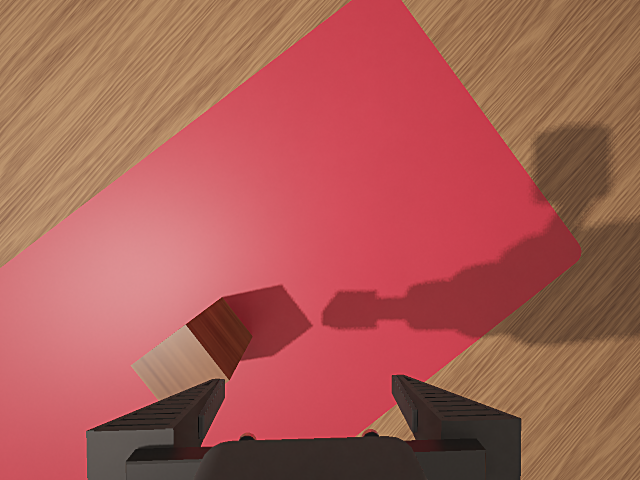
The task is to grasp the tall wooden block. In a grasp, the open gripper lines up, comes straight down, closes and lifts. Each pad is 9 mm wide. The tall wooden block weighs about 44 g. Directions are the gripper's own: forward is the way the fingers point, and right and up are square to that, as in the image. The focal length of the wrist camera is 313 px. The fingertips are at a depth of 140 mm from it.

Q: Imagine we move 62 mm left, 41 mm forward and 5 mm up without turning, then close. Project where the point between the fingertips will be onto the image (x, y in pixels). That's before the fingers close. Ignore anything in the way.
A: (199, 344)

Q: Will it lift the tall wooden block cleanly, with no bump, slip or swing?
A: Yes.

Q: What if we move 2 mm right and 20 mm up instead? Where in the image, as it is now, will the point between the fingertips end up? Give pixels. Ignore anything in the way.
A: (312, 340)

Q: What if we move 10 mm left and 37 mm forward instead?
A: (292, 354)

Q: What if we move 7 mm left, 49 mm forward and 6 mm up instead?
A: (297, 336)

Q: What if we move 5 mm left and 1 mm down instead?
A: (298, 388)

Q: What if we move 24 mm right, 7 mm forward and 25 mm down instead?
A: (361, 430)
